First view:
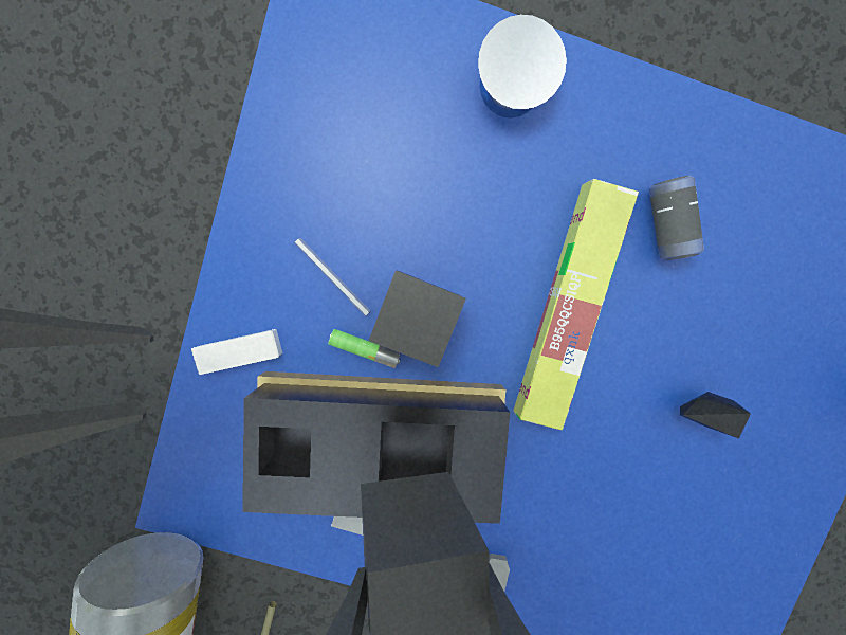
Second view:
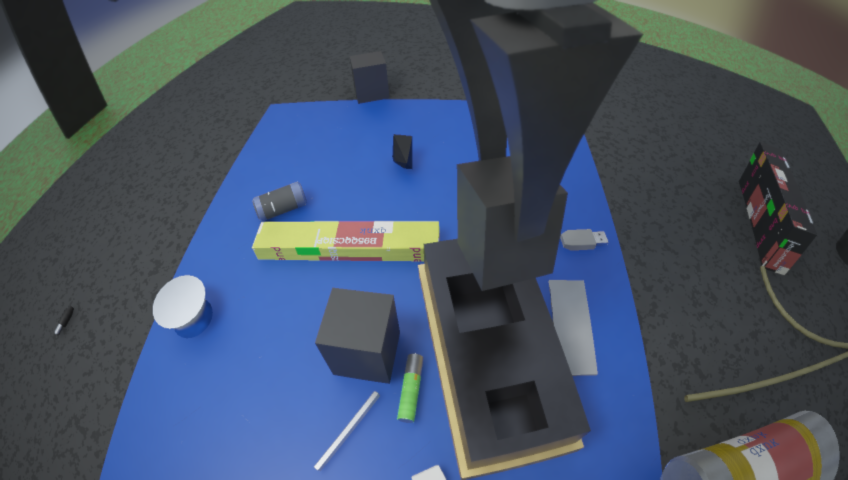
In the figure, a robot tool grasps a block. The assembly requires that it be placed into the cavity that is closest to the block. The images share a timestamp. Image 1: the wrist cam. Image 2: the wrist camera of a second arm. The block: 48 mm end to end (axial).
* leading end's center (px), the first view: [406, 518]
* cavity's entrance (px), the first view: [415, 458]
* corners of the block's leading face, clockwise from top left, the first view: [360, 483], [448, 471], [449, 550], [364, 565]
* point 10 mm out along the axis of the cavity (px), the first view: [416, 467]
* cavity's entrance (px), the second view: [484, 298]
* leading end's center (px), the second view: [503, 257]
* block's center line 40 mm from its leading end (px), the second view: [509, 192]
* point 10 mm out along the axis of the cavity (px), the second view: [486, 289]
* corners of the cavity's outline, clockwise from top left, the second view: [445, 277], [506, 267], [525, 320], [459, 333]
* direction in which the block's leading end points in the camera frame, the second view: [0.06, 0.77, 0.63]
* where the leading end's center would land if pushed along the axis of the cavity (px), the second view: [495, 302]
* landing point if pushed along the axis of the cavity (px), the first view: [408, 467]
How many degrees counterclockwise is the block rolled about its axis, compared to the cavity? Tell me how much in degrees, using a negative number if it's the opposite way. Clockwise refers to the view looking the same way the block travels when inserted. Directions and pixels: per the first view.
5
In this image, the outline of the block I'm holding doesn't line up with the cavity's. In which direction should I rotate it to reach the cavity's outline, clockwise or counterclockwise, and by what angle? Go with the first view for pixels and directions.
Clockwise, 5°.
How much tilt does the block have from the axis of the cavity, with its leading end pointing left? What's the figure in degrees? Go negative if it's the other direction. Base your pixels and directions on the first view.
10
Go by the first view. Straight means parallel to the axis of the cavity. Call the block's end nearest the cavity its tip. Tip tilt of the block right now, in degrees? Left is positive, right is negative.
+10°
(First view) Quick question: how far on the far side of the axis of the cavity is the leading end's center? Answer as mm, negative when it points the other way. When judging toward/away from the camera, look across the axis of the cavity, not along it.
5.3
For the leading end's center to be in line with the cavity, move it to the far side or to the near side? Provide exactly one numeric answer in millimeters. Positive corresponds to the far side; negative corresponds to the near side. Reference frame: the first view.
-5.3
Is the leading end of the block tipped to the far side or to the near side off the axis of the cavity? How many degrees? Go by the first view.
near side, 1°
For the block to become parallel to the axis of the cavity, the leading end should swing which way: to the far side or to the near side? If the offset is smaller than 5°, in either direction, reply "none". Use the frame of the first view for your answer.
none
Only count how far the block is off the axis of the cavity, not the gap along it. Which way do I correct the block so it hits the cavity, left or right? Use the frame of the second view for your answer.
left
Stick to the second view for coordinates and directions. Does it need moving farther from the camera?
Yes.
